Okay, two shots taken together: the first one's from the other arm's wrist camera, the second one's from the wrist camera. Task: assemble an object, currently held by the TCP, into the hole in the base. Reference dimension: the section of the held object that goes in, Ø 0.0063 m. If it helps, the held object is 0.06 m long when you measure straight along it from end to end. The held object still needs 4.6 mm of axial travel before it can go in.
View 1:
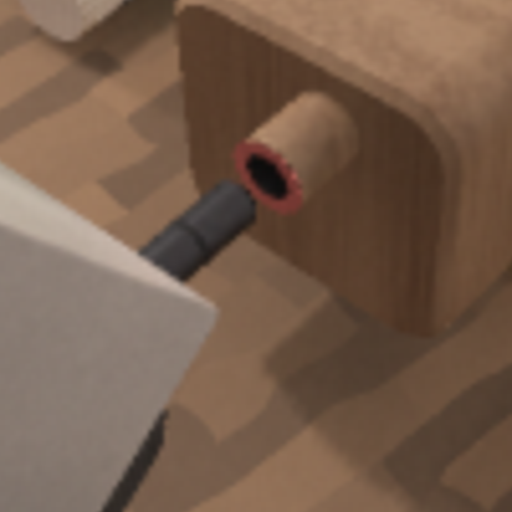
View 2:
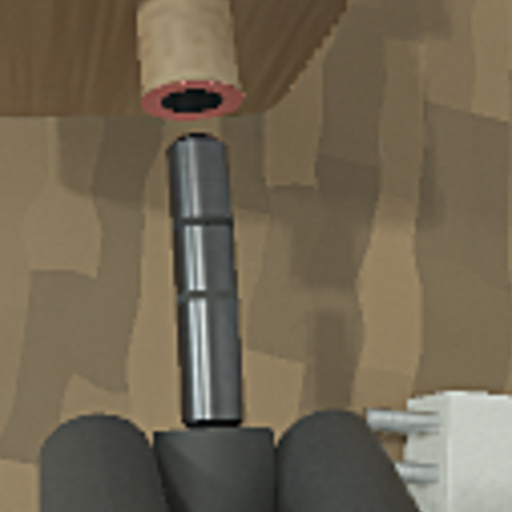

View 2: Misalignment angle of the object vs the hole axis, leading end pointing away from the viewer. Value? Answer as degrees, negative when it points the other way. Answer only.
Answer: 0
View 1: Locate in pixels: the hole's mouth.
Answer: [267, 176]
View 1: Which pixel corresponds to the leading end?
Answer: [242, 197]
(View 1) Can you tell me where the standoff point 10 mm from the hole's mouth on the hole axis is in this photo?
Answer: [211, 225]
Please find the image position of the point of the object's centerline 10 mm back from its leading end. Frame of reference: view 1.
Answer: [184, 247]
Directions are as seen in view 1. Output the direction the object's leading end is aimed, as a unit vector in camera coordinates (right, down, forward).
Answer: [0.66, -0.60, 0.45]
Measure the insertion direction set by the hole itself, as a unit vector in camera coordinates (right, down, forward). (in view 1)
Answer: [0.66, -0.60, 0.45]
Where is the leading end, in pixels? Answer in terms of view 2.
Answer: [195, 140]
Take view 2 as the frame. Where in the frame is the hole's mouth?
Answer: [192, 101]
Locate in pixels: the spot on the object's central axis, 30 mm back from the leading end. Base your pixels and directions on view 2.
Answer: [213, 430]
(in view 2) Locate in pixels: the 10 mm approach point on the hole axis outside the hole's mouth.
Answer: [199, 190]
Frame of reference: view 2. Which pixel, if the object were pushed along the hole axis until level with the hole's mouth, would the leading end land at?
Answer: [192, 100]
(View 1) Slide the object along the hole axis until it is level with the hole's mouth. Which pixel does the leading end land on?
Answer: [267, 176]
